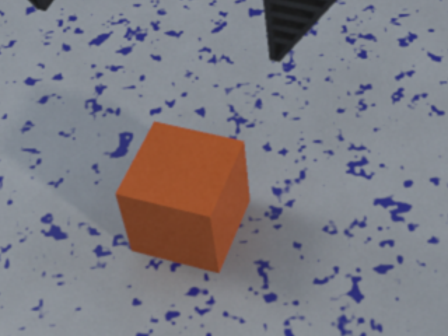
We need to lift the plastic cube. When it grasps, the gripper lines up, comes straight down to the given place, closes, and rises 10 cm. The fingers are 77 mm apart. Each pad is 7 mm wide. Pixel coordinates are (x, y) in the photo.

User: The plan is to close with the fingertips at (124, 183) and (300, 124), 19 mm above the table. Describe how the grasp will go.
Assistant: It slips out as the fingers close.
